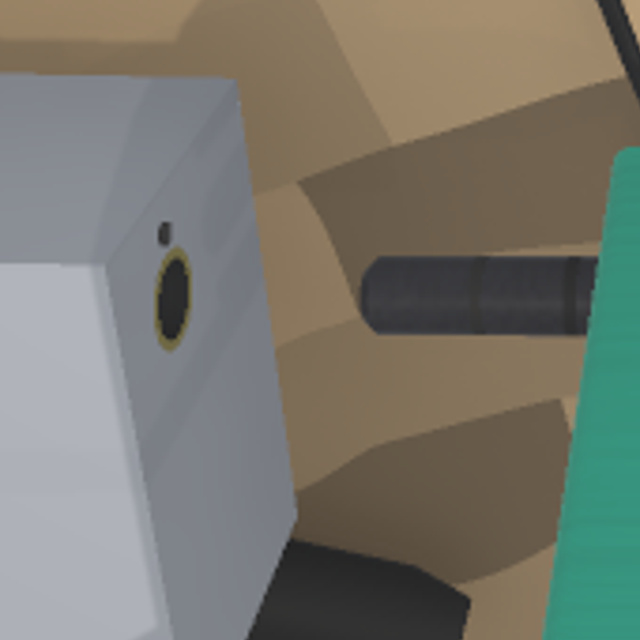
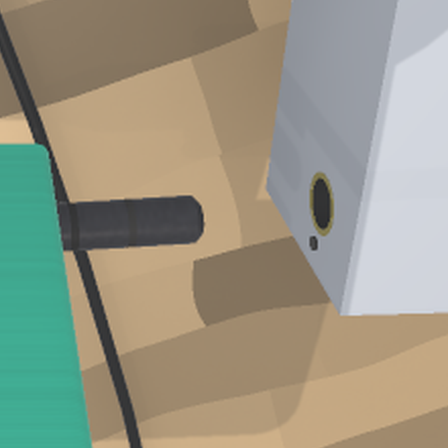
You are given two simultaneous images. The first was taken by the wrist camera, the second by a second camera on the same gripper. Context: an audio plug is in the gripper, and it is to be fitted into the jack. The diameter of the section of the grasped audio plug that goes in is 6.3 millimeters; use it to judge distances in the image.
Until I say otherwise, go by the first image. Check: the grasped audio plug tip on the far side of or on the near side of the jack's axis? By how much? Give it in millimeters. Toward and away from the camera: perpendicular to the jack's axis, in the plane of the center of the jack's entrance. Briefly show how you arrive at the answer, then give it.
The first image: tip at [367, 294], jack at [173, 298]
The second image: tip at [199, 218], jack at [321, 203]
Let g be the gap along the axis, d the offset away from the first image's camera, and s the offset downward in the first image
s ≈ -0.7 mm
In the first image it looks 14.9 mm out along the axis: 0.94 g + 0.35 d = 14.9
In the second image it looks 1.6 mm across the axis (down is positive): -0.91 d - 0.41 s = 1.6
Solving: g = 16.4 mm, d = -1.4 mm
Answer: near side, 1.4 mm

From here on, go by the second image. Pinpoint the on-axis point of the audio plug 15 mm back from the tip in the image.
[86, 225]

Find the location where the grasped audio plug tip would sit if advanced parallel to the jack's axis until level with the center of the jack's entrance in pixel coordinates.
[322, 215]

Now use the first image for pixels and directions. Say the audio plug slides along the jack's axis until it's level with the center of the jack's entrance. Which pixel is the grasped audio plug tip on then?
[167, 289]
